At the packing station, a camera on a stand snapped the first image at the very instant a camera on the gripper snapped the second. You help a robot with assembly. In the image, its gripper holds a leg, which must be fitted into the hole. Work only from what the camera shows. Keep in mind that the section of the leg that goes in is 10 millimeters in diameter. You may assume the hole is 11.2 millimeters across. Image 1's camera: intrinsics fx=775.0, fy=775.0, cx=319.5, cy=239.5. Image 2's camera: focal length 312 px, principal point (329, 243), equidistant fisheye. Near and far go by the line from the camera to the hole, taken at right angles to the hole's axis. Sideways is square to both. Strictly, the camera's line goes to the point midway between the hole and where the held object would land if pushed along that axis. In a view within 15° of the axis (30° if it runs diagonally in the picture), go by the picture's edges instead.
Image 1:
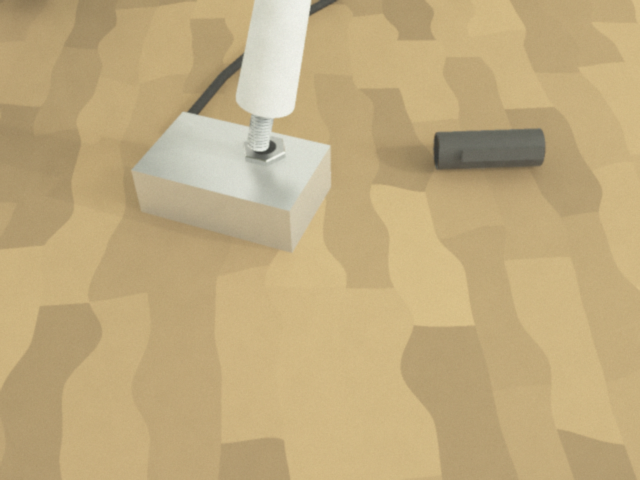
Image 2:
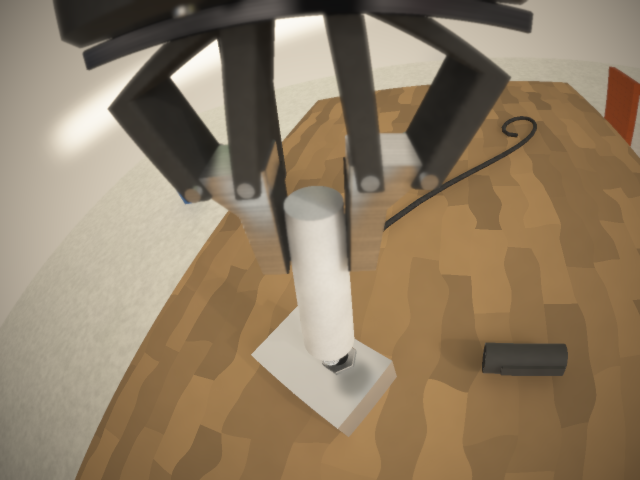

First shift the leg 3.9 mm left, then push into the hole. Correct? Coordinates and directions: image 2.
No. That move goes the wrong way. Tilt the leg's upper end 11 deg left and 6 deg to the far side, pivoting on its tip. Shift the leg 3.9 mm right. Then slide it straight in.
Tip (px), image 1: (257, 145)
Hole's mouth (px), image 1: (264, 146)
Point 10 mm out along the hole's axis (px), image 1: (262, 128)
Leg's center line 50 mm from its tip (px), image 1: (275, 42)
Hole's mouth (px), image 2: (338, 356)
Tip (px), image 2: (331, 357)
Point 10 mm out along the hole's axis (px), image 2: (333, 348)
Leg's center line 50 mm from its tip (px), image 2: (325, 306)
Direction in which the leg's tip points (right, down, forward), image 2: [0.06, 0.73, 0.68]
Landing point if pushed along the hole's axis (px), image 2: (332, 360)
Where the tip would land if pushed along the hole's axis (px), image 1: (258, 151)
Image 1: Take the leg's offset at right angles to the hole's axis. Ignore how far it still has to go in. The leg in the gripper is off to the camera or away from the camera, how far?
To the camera, 2.6 mm.
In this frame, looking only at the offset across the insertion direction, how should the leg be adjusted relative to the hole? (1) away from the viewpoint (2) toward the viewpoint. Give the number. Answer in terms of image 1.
1
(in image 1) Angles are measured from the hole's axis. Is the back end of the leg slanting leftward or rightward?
It slants rightward.
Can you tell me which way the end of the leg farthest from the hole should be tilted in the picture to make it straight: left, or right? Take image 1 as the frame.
Left
